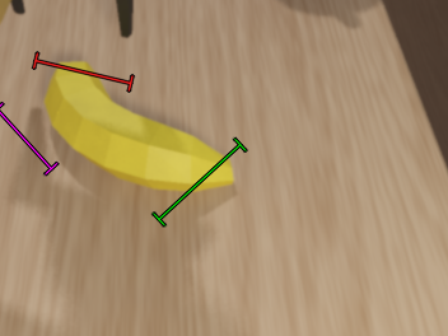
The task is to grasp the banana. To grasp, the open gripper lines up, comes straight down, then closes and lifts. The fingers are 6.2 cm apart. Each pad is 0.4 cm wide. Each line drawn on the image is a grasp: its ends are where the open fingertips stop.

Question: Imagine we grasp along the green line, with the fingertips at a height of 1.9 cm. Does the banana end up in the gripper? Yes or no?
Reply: No
